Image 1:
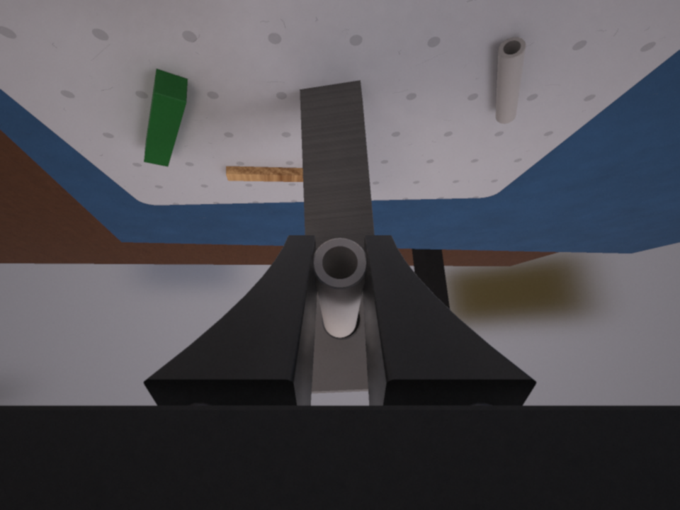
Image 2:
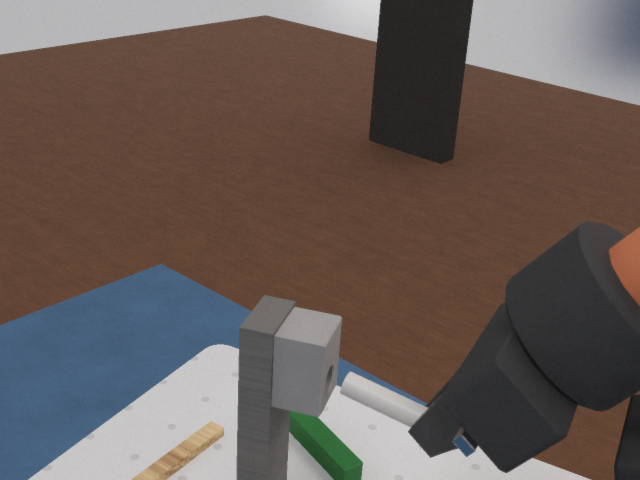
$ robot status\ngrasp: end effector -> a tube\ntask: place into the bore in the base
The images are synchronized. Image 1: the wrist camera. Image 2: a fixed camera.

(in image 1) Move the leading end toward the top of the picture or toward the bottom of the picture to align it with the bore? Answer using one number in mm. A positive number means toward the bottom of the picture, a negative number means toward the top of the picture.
-1.2
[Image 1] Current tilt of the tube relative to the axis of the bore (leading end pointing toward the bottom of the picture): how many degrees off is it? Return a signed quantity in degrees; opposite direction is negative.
+10
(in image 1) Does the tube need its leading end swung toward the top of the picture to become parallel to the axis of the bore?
yes
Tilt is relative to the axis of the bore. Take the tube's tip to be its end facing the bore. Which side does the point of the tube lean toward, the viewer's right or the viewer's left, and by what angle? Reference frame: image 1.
The viewer's left, 8°
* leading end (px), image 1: (340, 321)
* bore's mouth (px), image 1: (341, 318)
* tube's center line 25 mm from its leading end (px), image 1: (340, 304)
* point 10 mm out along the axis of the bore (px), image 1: (338, 317)
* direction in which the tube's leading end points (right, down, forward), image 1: [0.00, 0.40, 0.92]
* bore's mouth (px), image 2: (329, 380)
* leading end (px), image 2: (345, 382)
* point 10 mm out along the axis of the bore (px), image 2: (347, 384)
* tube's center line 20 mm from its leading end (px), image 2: (380, 399)
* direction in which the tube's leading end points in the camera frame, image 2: [-0.88, -0.38, 0.29]
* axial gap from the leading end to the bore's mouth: 9.0 mm
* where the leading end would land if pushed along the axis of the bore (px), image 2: (329, 379)
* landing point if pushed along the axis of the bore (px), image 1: (342, 322)
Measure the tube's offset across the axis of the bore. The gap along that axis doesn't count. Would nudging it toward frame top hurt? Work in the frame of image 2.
Yes
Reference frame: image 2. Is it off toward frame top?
Yes
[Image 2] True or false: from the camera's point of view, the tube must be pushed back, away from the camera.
True
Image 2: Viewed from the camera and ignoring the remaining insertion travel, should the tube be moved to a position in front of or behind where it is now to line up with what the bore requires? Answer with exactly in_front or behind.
behind
